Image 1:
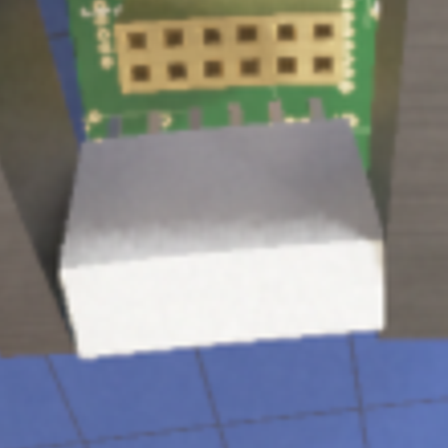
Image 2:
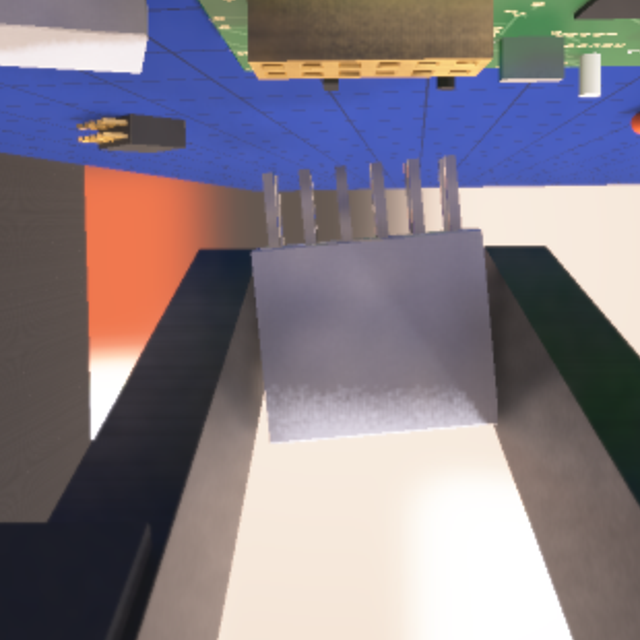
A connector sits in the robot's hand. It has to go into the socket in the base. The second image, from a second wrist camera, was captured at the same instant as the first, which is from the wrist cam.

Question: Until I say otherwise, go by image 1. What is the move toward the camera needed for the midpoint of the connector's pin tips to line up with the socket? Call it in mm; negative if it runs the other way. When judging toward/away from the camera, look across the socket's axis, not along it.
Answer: 5.4
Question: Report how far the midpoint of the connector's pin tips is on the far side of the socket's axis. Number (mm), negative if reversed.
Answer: 5.4
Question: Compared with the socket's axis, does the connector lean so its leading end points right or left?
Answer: Left
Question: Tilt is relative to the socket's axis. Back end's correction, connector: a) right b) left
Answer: b
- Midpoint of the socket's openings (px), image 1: (229, 52)
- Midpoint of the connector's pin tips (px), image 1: (216, 128)
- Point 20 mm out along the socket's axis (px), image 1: (221, 118)
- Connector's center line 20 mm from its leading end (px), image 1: (220, 208)
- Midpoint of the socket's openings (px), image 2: (368, 69)
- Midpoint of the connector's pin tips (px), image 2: (357, 166)
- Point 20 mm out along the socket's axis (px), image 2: (369, 218)
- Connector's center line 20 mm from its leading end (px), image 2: (370, 304)
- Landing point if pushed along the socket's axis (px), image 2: (356, 77)
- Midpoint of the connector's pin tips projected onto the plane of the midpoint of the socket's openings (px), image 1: (221, 86)
